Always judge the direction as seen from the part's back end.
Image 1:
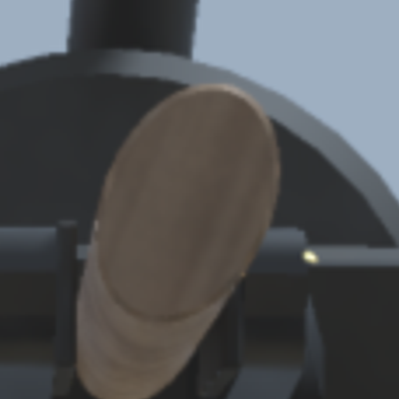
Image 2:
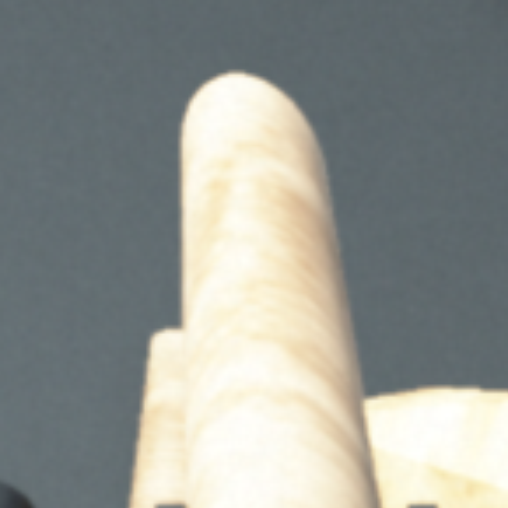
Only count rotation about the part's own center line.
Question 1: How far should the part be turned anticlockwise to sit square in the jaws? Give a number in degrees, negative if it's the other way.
-22.2

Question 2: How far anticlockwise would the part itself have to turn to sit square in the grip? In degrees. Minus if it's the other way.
-22.2

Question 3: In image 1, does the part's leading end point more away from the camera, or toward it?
toward

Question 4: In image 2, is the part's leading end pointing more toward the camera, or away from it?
away
